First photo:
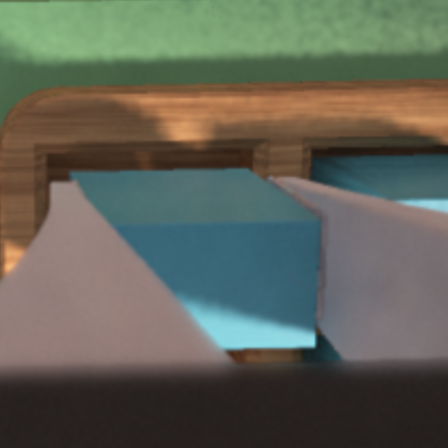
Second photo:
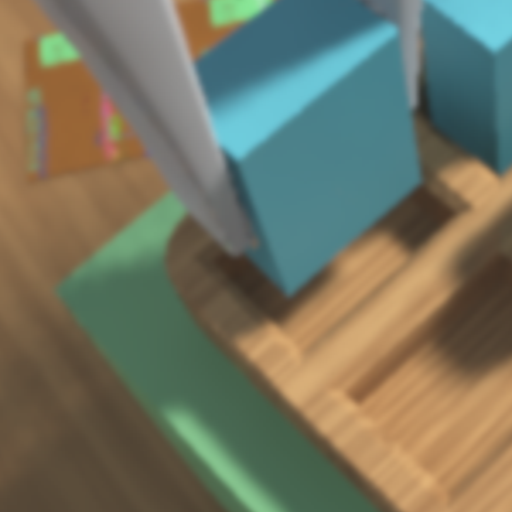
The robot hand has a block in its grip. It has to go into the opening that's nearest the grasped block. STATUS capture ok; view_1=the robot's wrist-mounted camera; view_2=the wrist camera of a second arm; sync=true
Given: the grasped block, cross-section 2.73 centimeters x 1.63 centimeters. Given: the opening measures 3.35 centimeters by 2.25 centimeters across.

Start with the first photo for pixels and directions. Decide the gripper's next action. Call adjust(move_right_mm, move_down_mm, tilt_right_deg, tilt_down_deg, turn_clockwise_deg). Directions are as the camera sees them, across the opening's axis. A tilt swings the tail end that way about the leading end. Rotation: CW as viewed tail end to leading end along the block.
adjust(0.0, 1.4, 0, 0, 0)
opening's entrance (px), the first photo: [150, 222]
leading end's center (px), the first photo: [157, 221]
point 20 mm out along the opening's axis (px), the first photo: [172, 251]
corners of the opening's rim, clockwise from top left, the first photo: [46, 155], [256, 151], [251, 286], [47, 290]
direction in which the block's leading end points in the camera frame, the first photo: [0.00, -0.23, 0.97]
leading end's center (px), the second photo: [321, 206]
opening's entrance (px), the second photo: [332, 232]
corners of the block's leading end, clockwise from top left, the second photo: [221, 229], [351, 122], [421, 182], [289, 296]
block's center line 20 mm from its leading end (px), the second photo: [300, 134]
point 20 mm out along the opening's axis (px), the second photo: [313, 165]
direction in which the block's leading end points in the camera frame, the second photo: [0.04, 0.50, 0.87]
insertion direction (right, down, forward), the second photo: [0.04, 0.50, 0.86]
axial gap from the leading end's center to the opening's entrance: 0.0064 m
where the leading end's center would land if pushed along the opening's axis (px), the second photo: [327, 226]
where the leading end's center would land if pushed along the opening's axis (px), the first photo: [151, 213]
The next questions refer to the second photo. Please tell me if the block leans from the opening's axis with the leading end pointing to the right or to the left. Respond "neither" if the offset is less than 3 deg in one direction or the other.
neither
